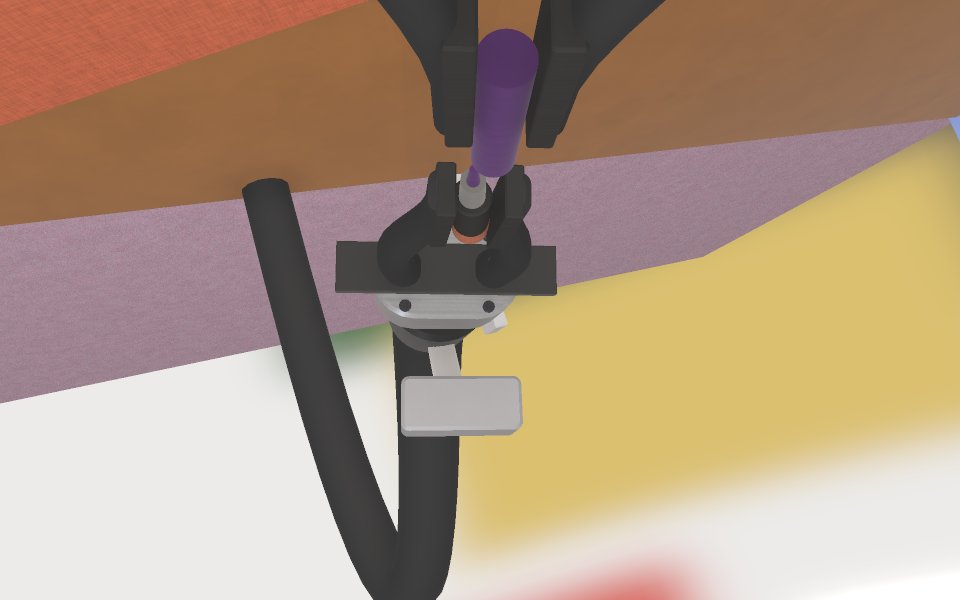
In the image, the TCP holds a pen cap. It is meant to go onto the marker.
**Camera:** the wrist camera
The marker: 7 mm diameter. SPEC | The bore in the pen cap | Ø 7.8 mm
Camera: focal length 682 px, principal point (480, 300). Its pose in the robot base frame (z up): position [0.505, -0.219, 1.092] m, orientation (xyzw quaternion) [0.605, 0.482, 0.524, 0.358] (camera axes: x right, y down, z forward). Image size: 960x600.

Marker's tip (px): (474, 168)
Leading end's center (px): (493, 156)
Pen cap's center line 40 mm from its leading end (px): (505, 67)
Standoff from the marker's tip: 9.5 mm
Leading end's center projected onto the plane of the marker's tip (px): (490, 170)
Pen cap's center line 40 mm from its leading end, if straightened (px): (505, 67)

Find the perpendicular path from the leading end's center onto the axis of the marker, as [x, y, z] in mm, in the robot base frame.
[-0.1, -3.6, -1.5]

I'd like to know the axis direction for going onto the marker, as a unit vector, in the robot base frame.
[1.00, 0.00, -0.07]

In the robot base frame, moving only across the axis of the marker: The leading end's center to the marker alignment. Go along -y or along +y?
-y
